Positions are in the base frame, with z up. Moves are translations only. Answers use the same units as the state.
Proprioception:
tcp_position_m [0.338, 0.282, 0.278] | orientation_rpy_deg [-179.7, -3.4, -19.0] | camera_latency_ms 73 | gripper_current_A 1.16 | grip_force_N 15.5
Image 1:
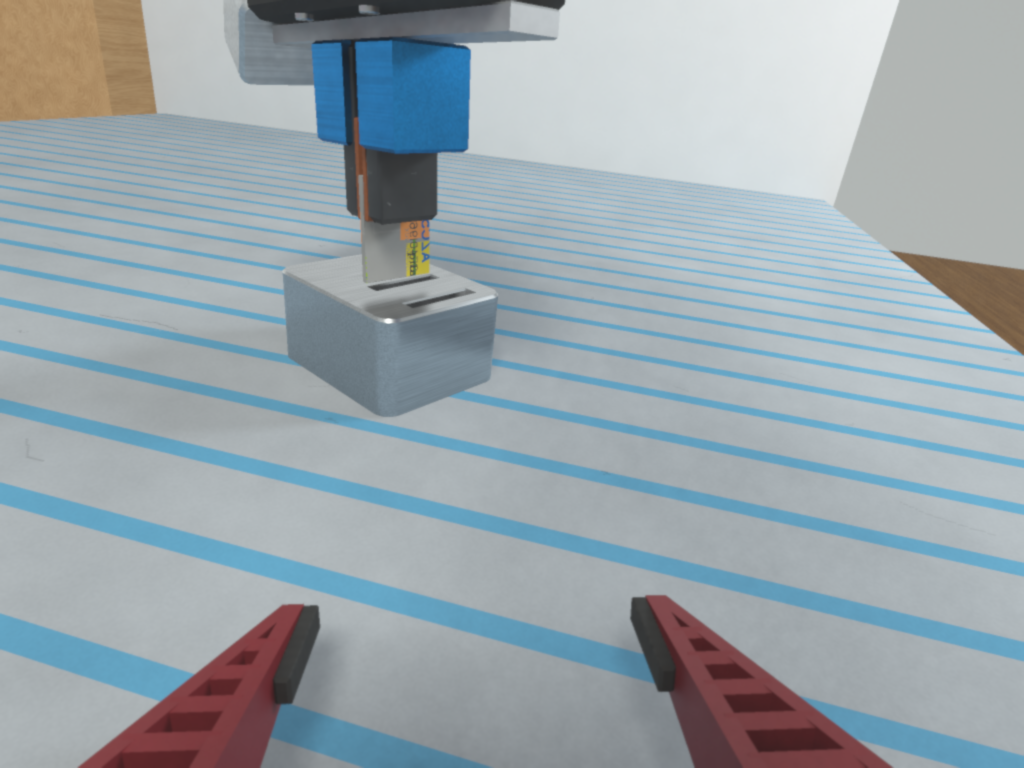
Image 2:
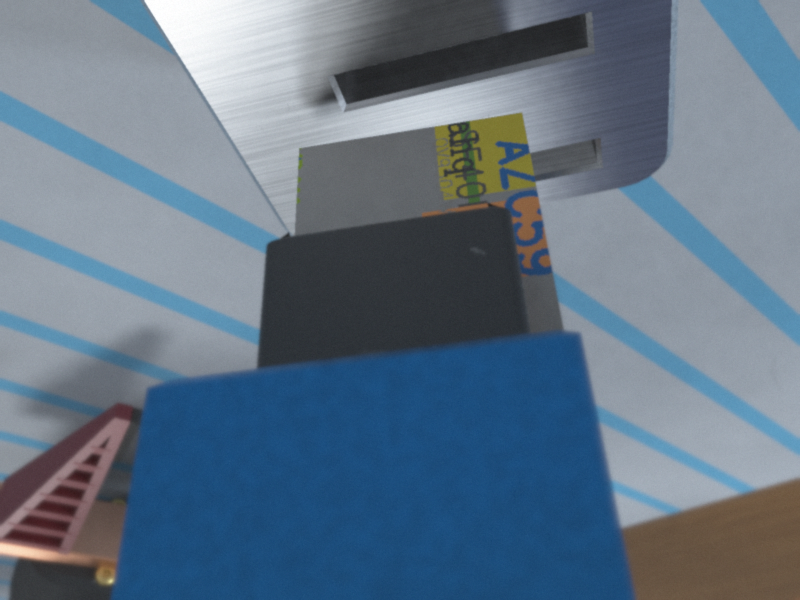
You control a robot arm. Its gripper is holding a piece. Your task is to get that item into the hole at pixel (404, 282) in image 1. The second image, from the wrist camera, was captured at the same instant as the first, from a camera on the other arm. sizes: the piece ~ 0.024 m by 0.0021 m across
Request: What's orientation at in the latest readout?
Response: [-179.7, -3.4, -19.0]
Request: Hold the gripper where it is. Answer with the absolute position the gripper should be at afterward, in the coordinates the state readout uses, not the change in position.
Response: [0.338, 0.282, 0.278]
